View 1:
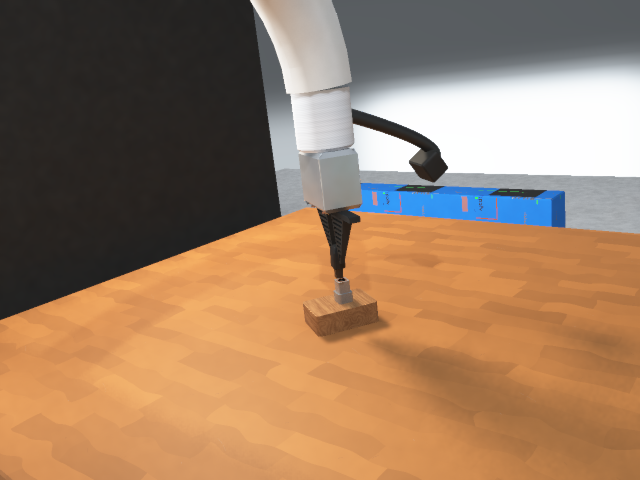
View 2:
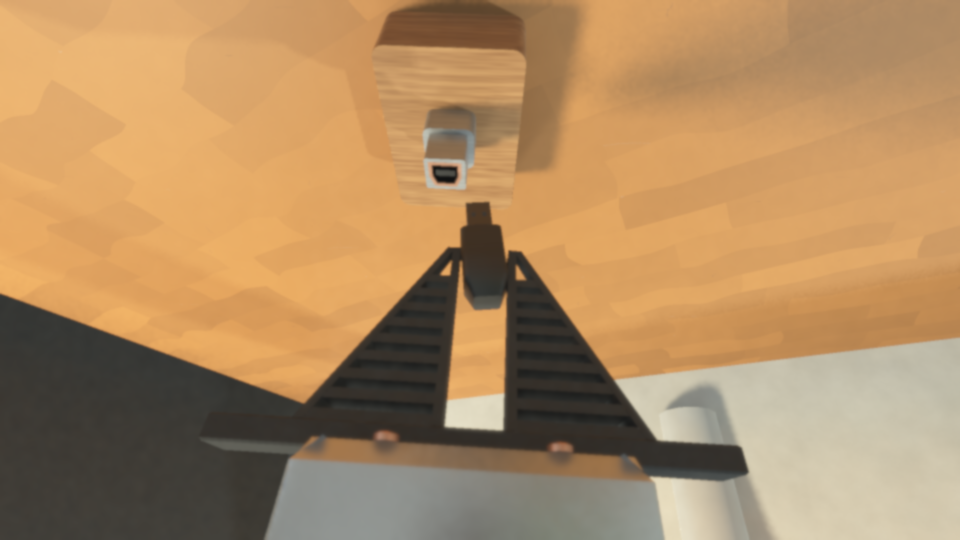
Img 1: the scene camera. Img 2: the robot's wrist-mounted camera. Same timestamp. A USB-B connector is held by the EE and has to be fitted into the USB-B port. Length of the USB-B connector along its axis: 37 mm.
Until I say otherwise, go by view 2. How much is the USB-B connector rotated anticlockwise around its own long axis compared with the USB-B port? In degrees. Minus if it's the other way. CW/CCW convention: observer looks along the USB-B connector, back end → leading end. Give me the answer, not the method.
-1.0

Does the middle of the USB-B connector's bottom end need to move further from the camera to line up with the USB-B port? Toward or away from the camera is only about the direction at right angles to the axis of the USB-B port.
No

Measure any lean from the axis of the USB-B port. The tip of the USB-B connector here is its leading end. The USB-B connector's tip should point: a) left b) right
b

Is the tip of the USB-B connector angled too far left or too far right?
Too far left

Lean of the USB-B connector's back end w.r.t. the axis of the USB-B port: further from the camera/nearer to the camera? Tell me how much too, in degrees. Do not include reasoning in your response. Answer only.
Nearer, 1.2 deg

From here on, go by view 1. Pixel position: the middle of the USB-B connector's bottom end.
[338, 276]

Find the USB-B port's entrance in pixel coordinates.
[341, 280]

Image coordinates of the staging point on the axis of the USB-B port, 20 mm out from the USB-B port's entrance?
[339, 262]

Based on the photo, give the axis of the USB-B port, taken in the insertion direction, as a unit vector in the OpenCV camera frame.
[0.11, 0.96, 0.27]

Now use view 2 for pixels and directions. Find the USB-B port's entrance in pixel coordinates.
[445, 174]

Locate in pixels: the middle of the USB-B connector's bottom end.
[477, 209]

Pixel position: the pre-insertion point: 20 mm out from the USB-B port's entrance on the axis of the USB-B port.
[438, 219]

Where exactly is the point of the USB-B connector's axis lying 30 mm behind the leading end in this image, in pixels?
[485, 283]

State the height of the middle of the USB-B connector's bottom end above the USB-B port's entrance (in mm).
8.4 mm

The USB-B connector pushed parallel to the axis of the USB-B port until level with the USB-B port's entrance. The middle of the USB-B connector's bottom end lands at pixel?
[478, 191]

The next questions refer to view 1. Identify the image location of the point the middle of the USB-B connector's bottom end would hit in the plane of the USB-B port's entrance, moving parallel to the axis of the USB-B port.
[339, 284]
